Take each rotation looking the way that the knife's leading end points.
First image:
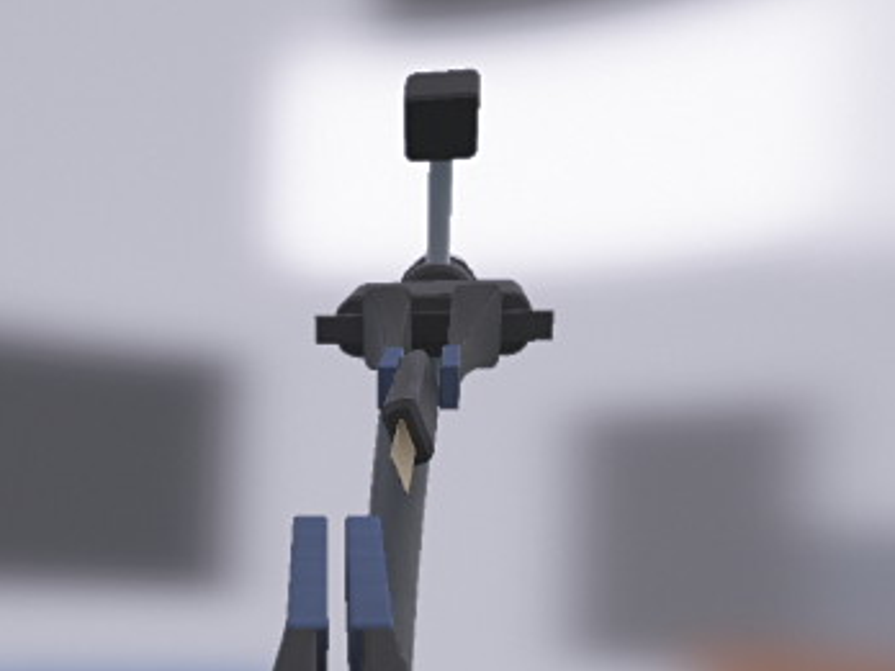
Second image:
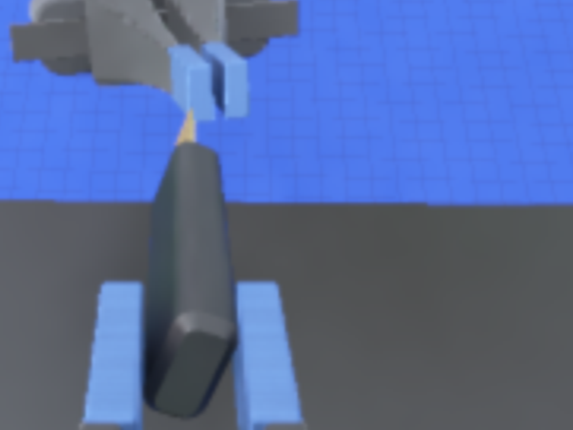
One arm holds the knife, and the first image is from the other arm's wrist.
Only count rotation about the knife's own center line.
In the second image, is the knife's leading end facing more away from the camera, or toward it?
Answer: away
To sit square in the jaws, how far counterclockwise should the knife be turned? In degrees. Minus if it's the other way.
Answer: 21
